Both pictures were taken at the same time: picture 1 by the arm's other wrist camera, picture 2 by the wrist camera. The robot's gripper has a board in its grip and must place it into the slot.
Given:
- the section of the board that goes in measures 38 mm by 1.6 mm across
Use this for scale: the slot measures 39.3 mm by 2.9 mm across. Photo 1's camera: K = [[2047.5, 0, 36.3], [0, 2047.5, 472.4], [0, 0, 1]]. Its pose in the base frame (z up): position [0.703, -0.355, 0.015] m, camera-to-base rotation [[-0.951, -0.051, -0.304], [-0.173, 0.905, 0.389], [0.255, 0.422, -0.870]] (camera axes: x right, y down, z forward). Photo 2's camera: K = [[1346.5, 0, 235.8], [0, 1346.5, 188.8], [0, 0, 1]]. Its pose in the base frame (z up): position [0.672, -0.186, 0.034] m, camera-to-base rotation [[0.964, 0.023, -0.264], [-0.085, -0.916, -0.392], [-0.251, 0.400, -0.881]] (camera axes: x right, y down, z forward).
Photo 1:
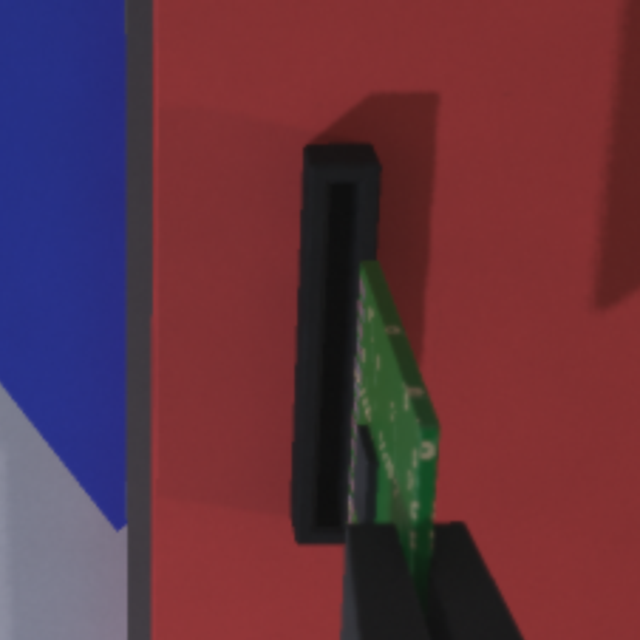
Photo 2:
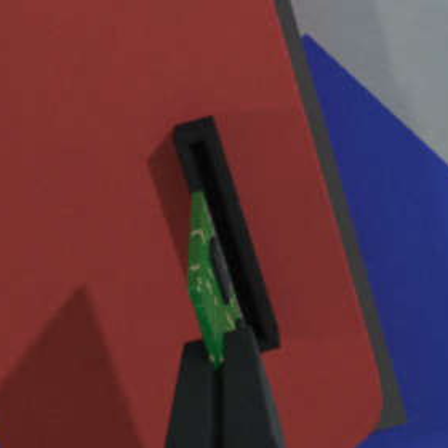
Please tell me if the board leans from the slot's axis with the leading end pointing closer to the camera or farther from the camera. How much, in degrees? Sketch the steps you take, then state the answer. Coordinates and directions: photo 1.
If it were straight, the board would be seen about 27° from end-on
It's seen about 27° from end-on
Its back end leans 27 - 27 = 0°
Answer: 0°
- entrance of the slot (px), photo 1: (337, 364)
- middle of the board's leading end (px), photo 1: (359, 446)
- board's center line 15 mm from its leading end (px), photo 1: (380, 518)
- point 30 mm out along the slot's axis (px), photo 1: (374, 492)
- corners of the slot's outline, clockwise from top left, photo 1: (331, 185), (359, 184), (342, 528), (316, 529)
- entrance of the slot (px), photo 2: (228, 246)
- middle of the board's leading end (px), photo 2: (231, 298)
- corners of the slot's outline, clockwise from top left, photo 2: (187, 146), (203, 141), (266, 341), (250, 345)
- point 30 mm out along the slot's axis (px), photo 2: (229, 320)
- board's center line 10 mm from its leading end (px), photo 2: (231, 325)
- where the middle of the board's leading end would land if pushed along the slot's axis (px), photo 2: (230, 248)
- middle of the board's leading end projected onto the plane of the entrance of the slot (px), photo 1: (334, 360)
